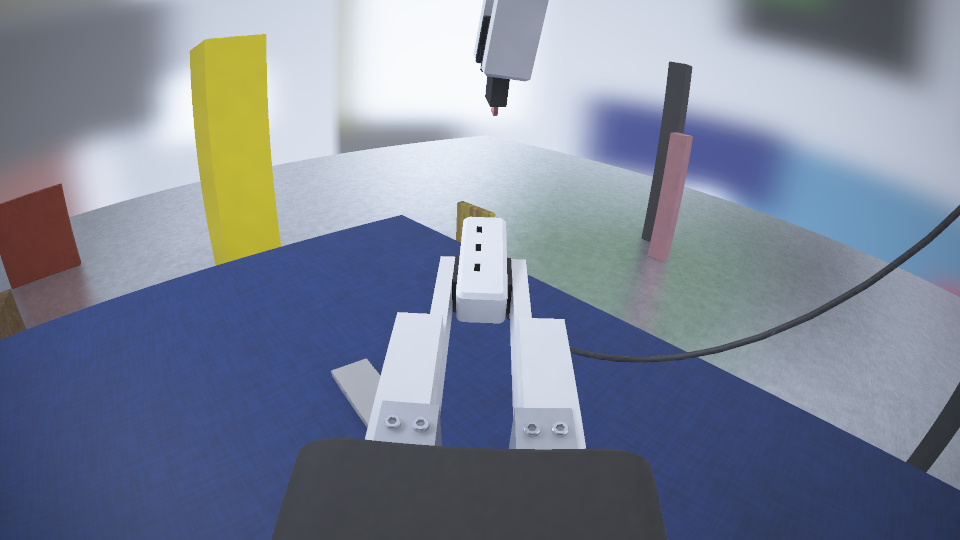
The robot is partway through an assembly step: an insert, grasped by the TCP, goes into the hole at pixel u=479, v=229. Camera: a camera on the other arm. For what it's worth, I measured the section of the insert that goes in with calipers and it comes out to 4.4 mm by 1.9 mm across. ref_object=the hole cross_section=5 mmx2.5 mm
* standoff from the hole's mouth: 54 mm

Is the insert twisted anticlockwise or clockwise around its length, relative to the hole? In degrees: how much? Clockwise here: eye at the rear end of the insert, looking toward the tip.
Hard to tell from this view: probably between 9 degrees clockwise and 33 degrees anticlockwise. I'd look again from closer, or from another side.

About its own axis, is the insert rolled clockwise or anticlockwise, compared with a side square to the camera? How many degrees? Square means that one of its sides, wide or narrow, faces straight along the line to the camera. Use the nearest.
Unclear from this view: probably between 20 degrees clockwise and 22 degrees anticlockwise. A closer look or another angle would help.

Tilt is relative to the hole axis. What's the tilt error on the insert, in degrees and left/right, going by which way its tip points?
3° left

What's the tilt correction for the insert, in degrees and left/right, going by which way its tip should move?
3° right
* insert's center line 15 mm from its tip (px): [497, 81]

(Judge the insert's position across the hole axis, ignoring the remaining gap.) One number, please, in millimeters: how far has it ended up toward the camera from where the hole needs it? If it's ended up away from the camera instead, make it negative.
-11 mm

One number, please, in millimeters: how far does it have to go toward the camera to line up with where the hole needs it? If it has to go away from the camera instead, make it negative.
+11 mm

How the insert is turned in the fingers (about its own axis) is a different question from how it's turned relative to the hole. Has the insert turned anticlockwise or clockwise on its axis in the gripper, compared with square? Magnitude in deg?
Hard to tell from this view: probably between 31 degrees clockwise and 11 degrees anticlockwise. A closer look or another angle would help.
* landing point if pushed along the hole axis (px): [489, 215]
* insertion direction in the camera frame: [-0.03, 0.74, 0.67]
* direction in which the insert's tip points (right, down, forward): [-0.08, 0.68, 0.73]

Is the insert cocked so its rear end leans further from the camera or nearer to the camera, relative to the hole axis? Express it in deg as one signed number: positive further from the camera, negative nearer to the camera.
-4

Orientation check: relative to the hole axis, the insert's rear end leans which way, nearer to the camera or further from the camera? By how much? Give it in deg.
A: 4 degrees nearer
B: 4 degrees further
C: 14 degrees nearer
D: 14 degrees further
A
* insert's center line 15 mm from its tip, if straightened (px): [495, 80]

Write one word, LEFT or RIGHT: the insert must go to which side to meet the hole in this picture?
LEFT

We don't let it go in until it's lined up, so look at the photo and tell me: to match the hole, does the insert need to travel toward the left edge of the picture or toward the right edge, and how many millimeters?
Toward the left edge, 5 mm
